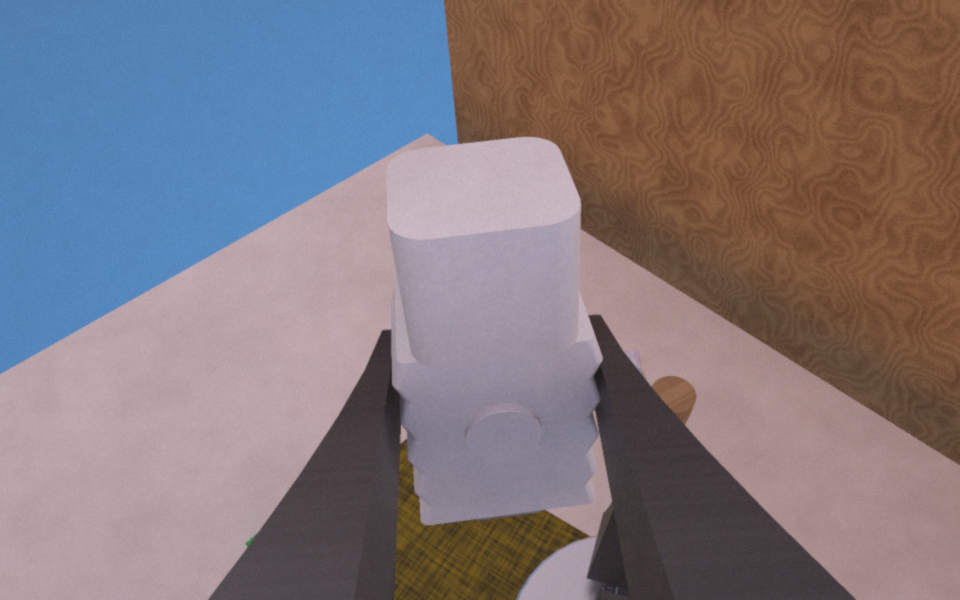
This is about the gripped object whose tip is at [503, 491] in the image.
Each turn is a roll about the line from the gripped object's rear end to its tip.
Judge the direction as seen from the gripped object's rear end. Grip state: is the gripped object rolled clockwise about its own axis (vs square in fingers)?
no

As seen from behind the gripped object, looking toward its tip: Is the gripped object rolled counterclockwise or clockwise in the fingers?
counterclockwise
